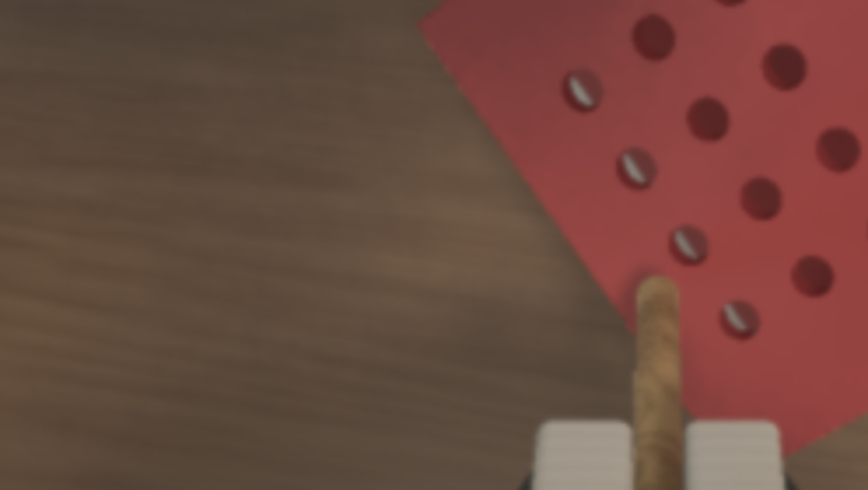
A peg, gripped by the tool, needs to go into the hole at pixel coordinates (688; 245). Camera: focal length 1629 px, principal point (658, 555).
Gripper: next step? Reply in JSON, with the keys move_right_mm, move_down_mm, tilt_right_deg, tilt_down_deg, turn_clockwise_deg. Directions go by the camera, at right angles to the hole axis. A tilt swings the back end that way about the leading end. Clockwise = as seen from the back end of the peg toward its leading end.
{"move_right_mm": 1.6, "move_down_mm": -3.8, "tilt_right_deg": -17, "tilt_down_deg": -5, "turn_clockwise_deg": 0}
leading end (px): (658, 294)
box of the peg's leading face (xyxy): [637, 276, 678, 312]
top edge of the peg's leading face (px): (658, 276)
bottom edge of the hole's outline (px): (688, 266)
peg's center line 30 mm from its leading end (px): (658, 431)
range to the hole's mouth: 19.0 cm
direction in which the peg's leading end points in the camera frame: [0.00, -0.58, 0.82]
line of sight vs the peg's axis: 26.2°
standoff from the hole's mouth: 6.4 mm
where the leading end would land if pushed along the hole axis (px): (674, 275)
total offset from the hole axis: 4.1 mm
